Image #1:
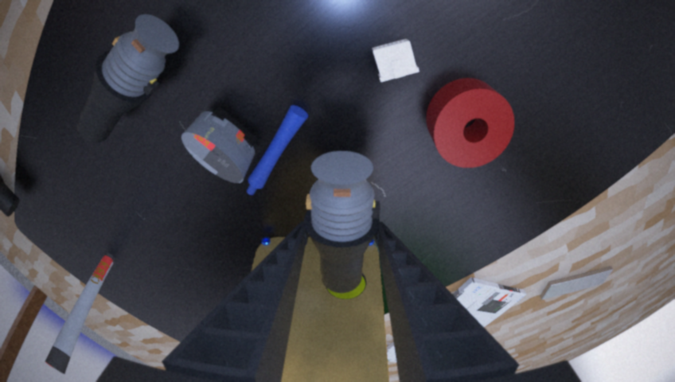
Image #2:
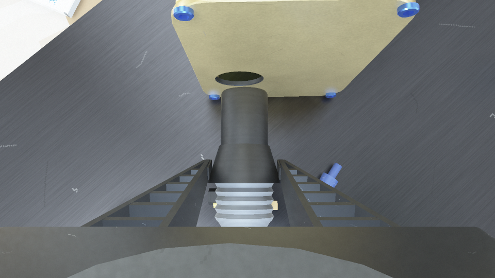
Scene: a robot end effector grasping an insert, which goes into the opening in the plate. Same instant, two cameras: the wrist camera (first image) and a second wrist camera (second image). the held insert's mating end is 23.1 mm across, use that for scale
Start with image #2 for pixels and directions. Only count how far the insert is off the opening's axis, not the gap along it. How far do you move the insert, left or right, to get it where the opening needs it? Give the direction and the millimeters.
2.4 mm left
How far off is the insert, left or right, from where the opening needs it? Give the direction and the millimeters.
2.4 mm right
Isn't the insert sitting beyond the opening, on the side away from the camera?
No
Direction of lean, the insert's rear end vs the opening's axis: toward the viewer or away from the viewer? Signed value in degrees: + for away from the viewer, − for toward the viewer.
0.4
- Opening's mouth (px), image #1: (345, 282)
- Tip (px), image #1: (341, 277)
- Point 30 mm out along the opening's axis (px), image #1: (345, 248)
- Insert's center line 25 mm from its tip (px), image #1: (341, 248)
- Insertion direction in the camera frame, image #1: [0.02, 0.79, 0.61]
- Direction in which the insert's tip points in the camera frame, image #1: [0.00, 0.80, 0.60]
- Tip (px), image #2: (244, 92)
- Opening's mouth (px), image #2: (239, 79)
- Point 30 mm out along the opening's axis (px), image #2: (240, 137)
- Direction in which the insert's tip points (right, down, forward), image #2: [0.00, -0.99, 0.13]
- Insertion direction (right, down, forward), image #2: [-0.02, -0.99, 0.13]
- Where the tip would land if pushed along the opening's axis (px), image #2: (244, 77)
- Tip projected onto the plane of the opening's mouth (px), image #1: (341, 285)
